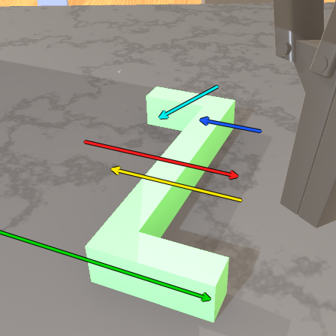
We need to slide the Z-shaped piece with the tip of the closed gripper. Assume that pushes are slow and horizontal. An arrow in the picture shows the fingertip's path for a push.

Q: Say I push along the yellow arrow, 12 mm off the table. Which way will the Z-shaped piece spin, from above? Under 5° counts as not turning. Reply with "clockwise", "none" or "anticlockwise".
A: clockwise
